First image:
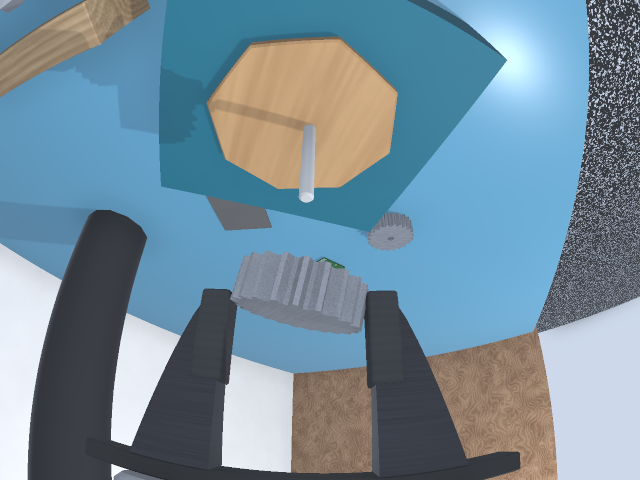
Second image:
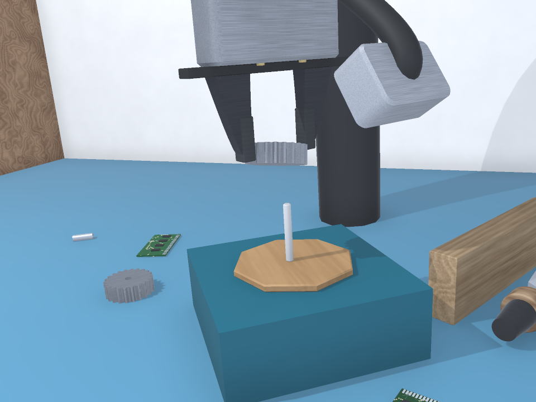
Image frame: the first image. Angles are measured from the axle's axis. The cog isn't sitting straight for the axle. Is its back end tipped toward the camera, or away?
Away
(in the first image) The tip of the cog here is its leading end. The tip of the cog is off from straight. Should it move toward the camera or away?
away
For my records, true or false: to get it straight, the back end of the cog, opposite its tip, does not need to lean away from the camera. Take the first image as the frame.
True
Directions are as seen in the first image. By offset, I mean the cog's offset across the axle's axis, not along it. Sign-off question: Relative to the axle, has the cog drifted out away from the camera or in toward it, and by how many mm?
Out away from the camera, 9.7 mm
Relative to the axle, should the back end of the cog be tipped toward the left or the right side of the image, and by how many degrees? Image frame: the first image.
Toward the right side, 11.3 degrees
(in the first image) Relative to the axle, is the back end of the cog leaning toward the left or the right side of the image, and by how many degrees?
Toward the left side, 11.3 degrees
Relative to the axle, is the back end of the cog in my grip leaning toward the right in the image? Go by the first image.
No
